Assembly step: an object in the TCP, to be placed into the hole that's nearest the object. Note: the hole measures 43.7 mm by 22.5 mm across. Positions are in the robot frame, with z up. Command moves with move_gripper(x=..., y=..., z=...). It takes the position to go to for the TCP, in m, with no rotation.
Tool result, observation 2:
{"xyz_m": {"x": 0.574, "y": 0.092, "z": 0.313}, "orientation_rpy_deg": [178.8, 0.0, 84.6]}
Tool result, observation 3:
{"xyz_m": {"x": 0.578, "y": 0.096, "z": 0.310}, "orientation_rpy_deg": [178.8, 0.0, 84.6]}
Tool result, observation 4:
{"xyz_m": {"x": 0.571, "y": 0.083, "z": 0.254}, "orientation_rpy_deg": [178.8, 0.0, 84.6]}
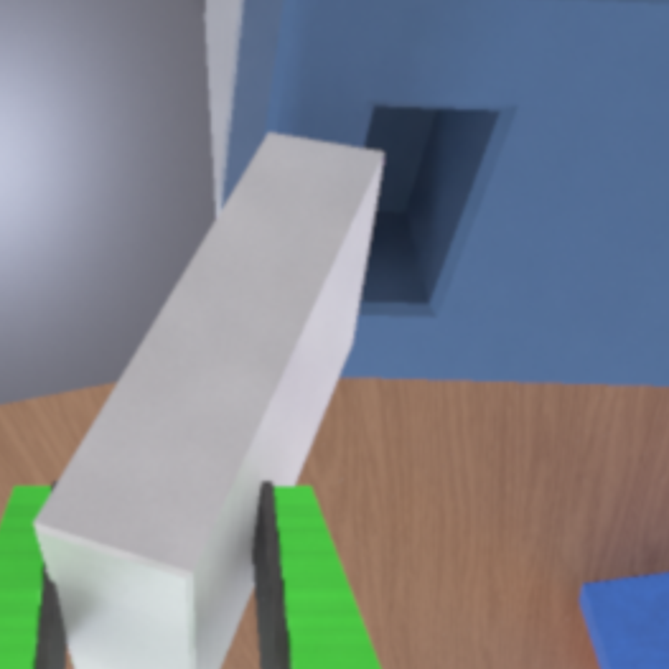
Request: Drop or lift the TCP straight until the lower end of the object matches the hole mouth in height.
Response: move_gripper(x=0.571, y=0.083, z=0.241)

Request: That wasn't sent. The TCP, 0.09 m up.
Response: move_gripper(x=0.571, y=0.083, z=0.344)

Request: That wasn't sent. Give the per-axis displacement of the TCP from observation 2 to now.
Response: {"x": -0.003, "y": -0.009, "z": -0.059}
